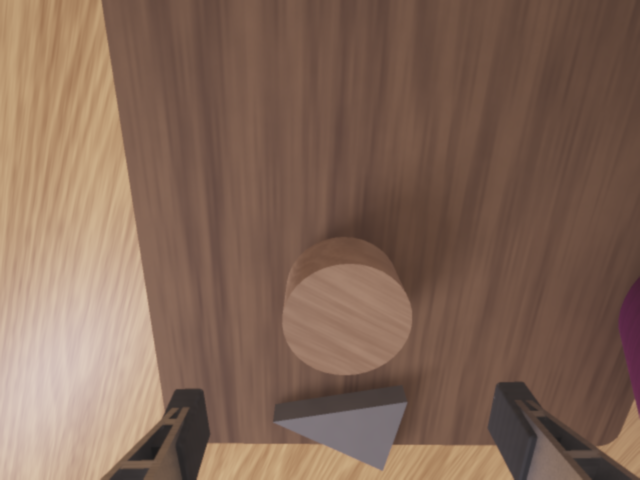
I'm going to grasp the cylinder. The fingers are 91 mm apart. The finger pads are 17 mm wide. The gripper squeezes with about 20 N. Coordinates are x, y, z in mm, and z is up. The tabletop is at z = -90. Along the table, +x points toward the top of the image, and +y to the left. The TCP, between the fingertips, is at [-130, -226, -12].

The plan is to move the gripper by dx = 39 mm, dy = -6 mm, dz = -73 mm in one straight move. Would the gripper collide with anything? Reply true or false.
false
